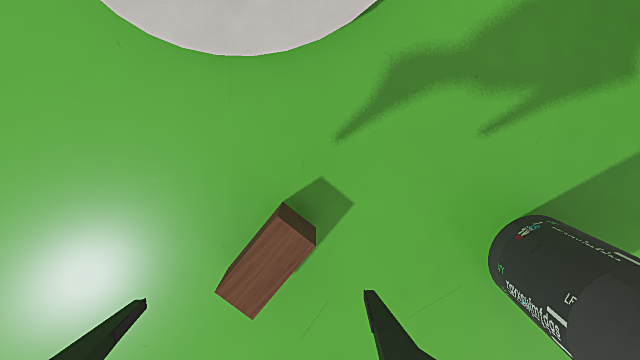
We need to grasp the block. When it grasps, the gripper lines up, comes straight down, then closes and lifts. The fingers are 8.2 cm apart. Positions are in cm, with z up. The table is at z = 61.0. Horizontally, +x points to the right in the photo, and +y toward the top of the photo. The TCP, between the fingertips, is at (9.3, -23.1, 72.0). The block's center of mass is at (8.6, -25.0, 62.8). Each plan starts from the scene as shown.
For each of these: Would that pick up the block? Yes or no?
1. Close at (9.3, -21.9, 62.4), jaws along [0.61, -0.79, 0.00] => No
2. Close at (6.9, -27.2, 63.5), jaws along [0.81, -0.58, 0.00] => Yes
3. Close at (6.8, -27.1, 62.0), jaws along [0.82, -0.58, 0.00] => Yes
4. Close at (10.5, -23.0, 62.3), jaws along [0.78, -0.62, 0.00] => Yes
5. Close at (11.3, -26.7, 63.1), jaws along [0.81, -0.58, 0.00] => No
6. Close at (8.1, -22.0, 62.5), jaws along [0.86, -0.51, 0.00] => Yes
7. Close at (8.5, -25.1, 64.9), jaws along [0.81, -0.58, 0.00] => No
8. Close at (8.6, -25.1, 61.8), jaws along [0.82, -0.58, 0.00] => Yes
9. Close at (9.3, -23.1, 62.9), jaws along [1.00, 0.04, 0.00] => No
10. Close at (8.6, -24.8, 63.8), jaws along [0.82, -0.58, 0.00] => Yes
